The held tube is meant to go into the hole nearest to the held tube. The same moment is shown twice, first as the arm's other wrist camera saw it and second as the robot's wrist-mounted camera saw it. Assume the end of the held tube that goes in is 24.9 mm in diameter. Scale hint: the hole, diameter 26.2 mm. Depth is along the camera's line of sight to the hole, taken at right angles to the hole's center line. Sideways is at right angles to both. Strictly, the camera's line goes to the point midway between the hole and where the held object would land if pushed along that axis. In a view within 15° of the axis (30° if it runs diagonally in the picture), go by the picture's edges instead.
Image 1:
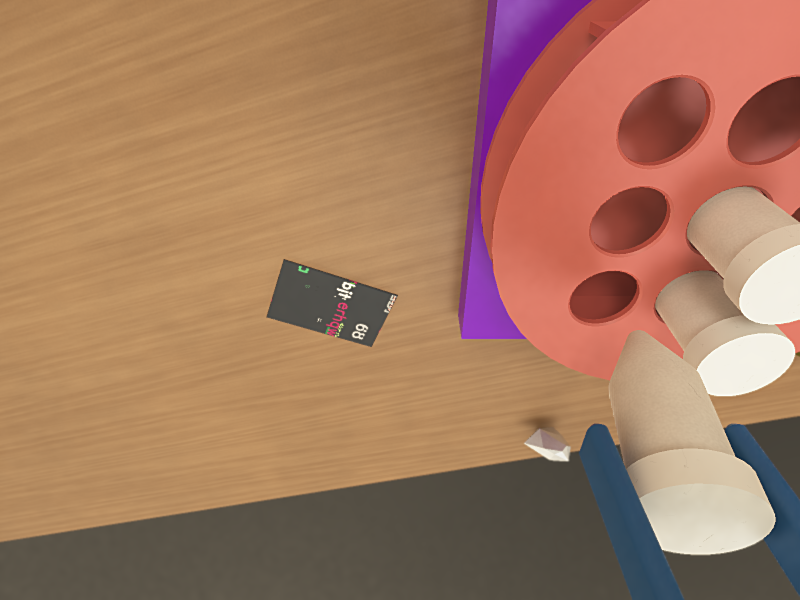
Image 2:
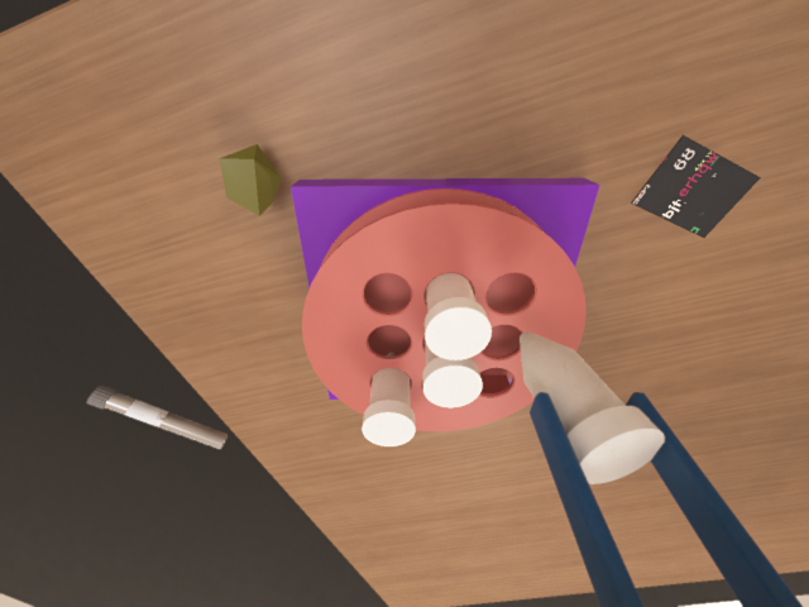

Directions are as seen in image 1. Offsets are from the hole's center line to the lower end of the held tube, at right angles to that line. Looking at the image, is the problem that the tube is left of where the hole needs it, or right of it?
It's right of it.
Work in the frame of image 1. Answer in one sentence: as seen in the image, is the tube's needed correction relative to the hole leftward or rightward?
Its needed correction is leftward.
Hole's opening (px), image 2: [510, 295]
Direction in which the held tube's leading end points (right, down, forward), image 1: [0.18, -0.60, 0.78]
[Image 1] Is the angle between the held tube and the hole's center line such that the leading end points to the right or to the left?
Right
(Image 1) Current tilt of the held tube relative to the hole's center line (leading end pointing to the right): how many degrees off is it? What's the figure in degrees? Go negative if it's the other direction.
8
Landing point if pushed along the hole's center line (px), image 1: [608, 286]
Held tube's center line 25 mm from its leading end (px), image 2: [554, 373]
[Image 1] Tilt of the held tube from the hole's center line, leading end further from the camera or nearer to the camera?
Further
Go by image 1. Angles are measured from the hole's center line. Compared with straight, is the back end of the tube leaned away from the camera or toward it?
Toward the camera
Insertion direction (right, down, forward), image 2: [0.00, -0.53, 0.85]
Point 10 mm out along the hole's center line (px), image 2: [516, 305]
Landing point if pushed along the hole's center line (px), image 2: [509, 305]
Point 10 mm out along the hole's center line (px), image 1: [614, 316]
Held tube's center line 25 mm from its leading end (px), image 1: [655, 394]
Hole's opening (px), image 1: [604, 299]
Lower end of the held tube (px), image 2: [525, 336]
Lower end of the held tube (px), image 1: [637, 337]
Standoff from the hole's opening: 28 mm
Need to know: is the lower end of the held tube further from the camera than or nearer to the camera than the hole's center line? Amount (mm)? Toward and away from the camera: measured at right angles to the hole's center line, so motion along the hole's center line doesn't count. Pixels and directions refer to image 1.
Nearer, 6 mm
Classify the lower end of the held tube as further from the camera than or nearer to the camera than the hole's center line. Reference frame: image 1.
Nearer
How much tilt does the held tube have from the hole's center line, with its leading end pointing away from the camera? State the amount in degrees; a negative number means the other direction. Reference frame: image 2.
-7
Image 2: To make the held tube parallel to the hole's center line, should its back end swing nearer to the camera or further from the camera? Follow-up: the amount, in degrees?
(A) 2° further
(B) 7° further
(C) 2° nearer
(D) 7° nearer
D
